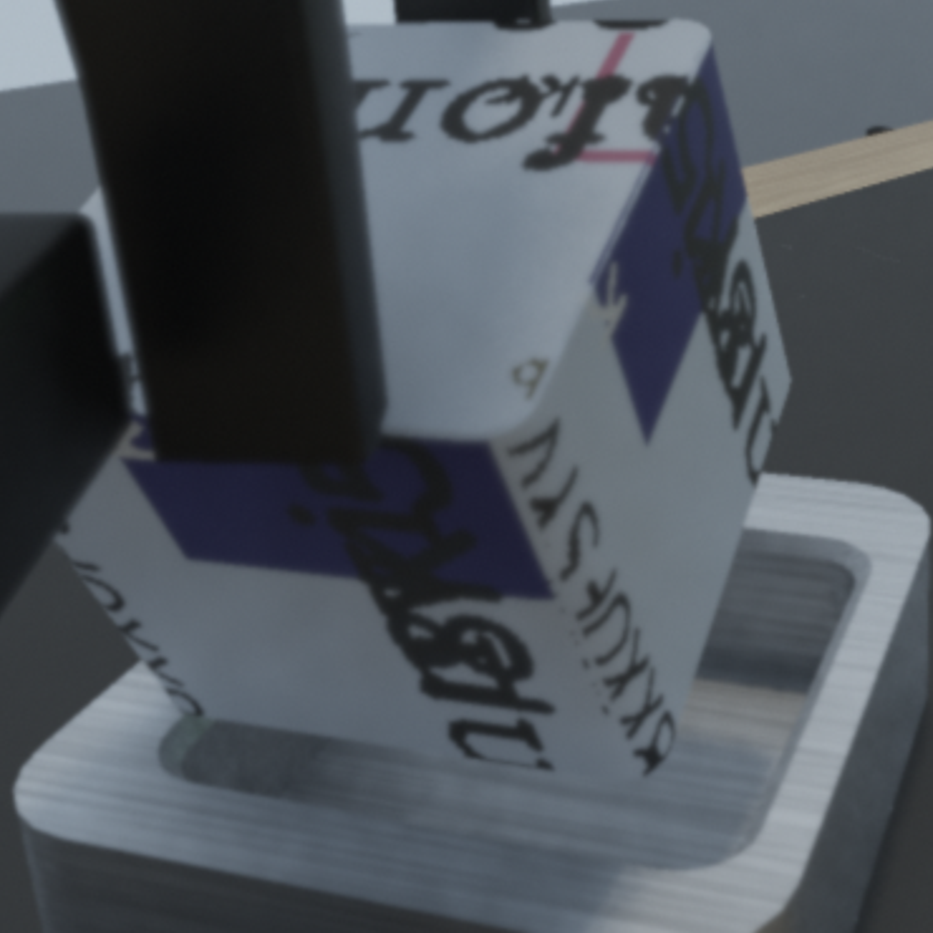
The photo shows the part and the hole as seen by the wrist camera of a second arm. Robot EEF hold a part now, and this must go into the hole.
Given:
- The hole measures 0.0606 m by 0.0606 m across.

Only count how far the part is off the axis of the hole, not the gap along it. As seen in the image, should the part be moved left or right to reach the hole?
Right

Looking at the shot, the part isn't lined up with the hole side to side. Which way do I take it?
Right

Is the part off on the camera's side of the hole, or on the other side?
the other side

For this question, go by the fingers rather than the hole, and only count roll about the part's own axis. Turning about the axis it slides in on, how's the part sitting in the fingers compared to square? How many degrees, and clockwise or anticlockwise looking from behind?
14 degrees clockwise

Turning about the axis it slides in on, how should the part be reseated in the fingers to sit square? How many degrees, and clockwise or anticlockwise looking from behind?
14 degrees anticlockwise

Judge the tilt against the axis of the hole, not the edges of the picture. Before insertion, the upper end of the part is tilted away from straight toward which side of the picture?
Left

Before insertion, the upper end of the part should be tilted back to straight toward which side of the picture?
Right

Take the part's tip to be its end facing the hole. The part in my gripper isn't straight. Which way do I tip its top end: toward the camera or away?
Away from the camera.
